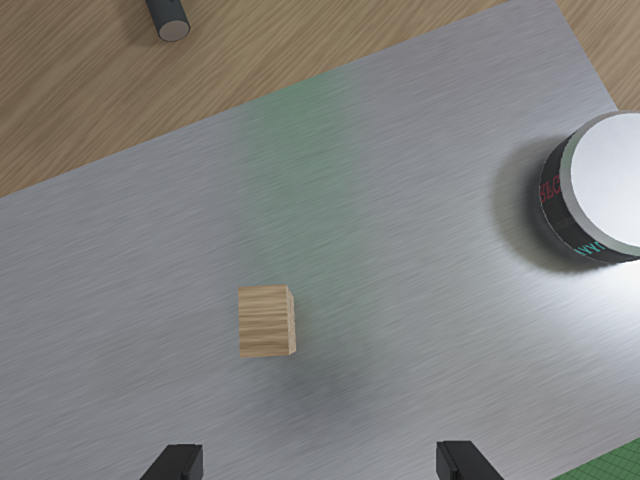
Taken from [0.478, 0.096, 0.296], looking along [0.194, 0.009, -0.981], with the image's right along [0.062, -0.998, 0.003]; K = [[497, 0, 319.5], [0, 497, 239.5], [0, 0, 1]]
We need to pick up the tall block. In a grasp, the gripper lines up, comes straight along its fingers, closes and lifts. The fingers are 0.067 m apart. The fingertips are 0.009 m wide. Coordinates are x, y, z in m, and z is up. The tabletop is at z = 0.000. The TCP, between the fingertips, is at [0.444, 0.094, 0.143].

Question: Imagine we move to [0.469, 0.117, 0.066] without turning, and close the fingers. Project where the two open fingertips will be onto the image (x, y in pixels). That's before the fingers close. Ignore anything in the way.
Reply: [196, 355] and [345, 353]

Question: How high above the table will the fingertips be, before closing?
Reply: 0.066 m

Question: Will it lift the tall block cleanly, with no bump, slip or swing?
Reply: Yes.

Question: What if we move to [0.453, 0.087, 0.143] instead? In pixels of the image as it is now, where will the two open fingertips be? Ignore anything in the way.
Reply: [230, 426] and [460, 423]

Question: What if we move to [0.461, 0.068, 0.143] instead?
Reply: [295, 403] and [522, 400]

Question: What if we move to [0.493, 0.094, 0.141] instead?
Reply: [222, 288] and [436, 286]
